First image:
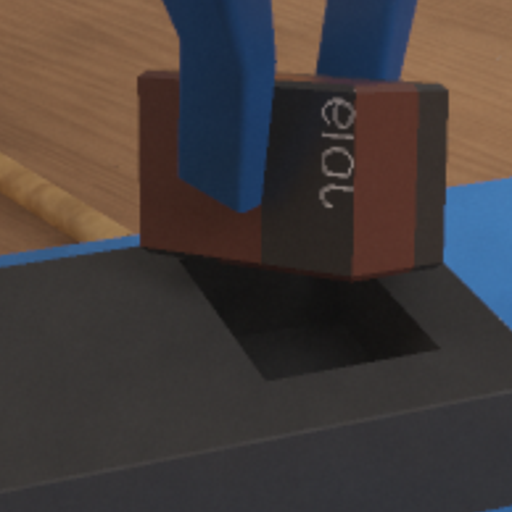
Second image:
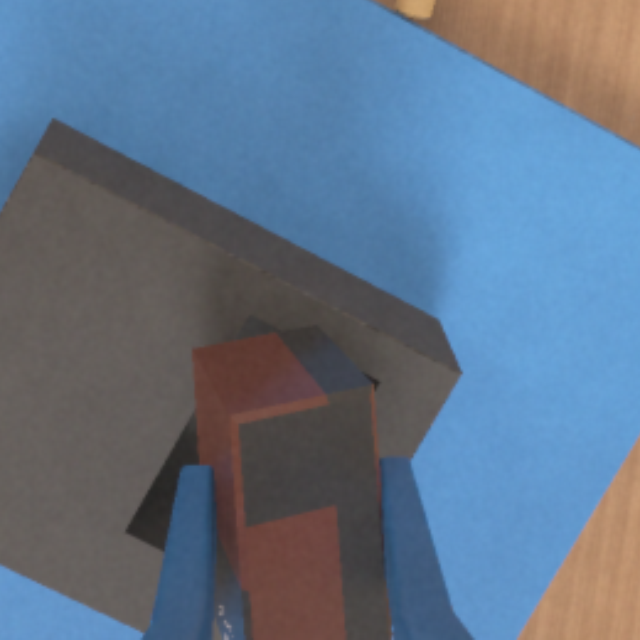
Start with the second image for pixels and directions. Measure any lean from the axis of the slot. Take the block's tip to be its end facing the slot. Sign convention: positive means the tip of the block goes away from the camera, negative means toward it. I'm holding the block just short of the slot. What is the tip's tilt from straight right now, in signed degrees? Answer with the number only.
8
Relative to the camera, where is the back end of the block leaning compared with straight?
Toward the camera
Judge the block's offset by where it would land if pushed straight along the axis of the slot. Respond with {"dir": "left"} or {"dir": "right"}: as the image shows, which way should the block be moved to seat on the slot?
{"dir": "left"}
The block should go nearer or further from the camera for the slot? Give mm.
Further, 2.9 mm.
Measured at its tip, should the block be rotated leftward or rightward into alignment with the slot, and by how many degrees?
Rightward, 14°
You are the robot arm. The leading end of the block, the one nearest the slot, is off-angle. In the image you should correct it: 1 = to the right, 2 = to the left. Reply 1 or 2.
1
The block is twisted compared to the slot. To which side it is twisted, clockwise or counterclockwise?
Counterclockwise
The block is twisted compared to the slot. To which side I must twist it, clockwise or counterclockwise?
Clockwise
